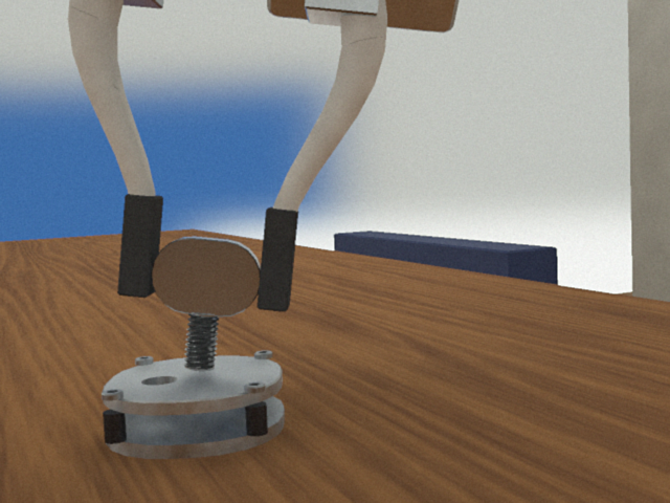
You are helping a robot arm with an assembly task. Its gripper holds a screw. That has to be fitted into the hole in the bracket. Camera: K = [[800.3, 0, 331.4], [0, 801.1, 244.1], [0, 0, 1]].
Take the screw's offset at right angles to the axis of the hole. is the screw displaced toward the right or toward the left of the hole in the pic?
toward the right
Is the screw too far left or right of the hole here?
right
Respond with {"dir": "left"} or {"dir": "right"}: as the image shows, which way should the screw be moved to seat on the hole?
{"dir": "left"}
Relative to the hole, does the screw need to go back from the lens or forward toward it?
Forward toward the lens, 2.0 mm.
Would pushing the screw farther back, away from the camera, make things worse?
Yes
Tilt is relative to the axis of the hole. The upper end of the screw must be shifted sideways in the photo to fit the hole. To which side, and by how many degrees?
Left, 8°
